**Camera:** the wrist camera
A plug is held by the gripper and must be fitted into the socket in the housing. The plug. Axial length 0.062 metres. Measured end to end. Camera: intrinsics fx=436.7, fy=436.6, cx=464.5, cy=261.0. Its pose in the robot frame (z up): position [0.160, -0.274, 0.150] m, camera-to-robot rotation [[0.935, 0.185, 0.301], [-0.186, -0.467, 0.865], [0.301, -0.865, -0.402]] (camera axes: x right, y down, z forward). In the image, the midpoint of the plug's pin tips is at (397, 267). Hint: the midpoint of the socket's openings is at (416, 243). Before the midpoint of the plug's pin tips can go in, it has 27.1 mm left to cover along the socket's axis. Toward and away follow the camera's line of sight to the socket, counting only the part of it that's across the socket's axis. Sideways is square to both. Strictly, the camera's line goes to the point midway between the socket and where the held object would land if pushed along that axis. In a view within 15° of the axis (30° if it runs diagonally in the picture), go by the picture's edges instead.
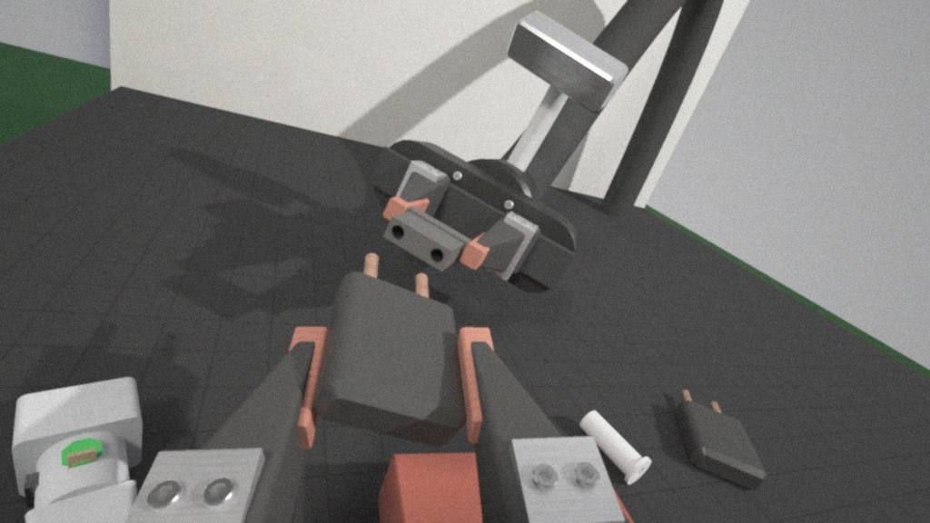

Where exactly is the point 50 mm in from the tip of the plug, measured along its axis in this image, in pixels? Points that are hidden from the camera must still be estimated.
(394, 383)
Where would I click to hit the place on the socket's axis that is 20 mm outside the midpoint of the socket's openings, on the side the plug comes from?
(396, 253)
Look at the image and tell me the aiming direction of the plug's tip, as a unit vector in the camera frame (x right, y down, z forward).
[-0.11, -0.59, 0.80]
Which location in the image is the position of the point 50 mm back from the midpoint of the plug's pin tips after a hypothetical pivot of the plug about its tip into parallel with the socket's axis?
(313, 315)
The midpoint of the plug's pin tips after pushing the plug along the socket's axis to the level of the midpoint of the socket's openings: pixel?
(424, 252)
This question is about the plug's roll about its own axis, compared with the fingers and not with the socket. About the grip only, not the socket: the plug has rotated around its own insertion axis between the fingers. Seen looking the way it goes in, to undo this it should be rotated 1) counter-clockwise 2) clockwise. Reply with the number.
1
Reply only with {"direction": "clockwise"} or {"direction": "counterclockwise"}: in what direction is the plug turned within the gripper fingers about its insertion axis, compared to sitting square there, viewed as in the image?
{"direction": "clockwise"}
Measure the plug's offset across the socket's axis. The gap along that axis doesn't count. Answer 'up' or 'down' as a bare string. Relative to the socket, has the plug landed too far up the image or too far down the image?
down
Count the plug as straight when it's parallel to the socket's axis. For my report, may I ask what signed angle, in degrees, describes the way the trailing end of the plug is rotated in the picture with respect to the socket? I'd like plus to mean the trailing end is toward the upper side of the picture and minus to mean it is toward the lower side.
-30°
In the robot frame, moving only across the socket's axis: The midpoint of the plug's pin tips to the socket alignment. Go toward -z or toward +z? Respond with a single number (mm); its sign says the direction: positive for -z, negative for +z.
-2.1
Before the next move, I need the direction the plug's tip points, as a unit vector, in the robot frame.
[0.03, 0.99, 0.15]
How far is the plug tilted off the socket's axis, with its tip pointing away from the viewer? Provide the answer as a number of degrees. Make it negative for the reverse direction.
8
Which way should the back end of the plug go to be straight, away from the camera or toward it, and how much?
Away from the camera, 8 degrees.
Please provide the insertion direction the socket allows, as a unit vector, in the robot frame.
[0.49, 0.87, -0.11]
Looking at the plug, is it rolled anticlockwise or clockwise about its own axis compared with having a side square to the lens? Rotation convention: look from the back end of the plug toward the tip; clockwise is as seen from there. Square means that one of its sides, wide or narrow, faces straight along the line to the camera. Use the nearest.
Clockwise
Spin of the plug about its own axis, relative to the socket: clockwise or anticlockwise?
Clockwise
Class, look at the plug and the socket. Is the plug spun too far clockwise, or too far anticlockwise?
clockwise
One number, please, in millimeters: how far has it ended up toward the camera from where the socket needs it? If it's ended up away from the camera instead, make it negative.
+1.2 mm
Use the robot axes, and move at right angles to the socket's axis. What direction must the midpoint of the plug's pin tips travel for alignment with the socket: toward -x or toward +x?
-x
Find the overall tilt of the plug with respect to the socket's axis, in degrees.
31°
